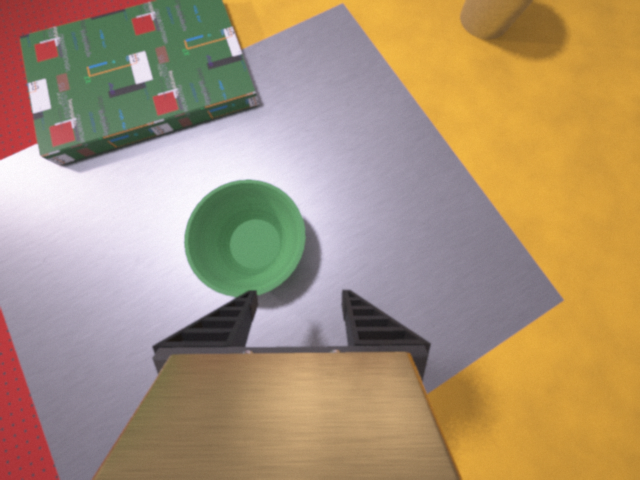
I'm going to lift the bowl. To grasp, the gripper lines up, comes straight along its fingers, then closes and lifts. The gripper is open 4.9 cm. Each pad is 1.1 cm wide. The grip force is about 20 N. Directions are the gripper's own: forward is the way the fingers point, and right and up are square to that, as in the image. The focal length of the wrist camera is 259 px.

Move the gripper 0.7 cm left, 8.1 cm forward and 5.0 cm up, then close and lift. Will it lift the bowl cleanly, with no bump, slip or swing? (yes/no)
no

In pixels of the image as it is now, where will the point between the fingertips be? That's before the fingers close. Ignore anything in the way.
(295, 183)
